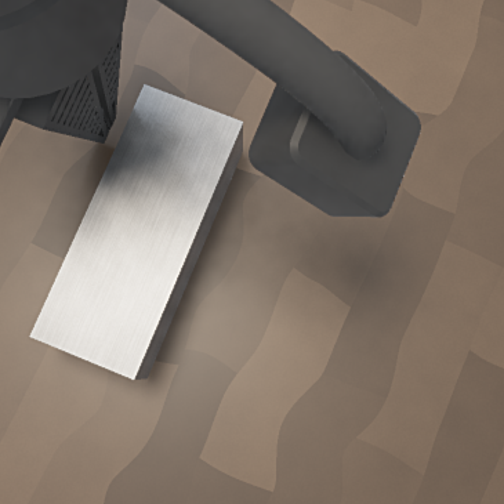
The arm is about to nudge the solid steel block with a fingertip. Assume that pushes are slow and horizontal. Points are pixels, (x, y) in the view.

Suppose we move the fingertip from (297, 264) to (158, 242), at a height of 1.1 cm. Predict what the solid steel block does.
It slides along with almost no turn.
